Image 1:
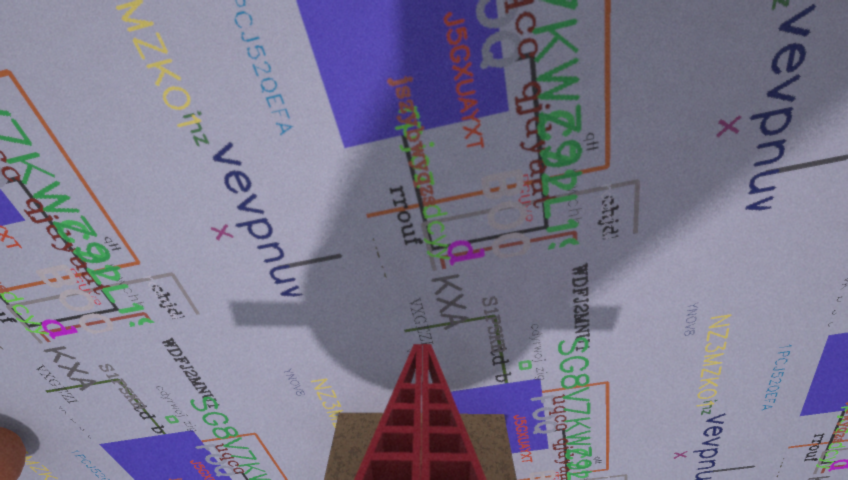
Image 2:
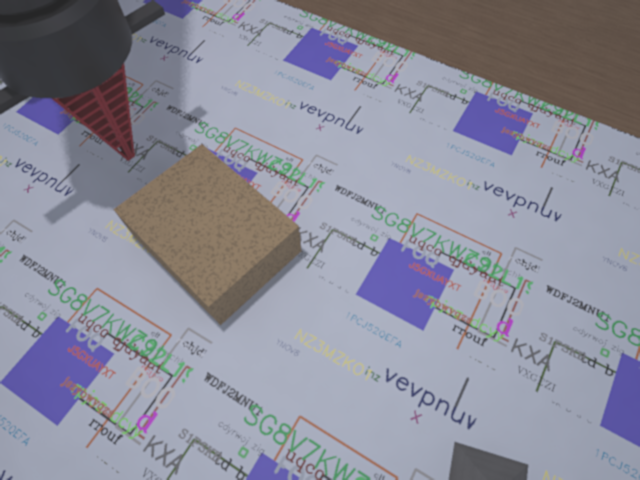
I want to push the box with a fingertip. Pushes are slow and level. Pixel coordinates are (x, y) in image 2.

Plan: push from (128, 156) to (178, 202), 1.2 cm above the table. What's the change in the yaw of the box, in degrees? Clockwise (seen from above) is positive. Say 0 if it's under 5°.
0
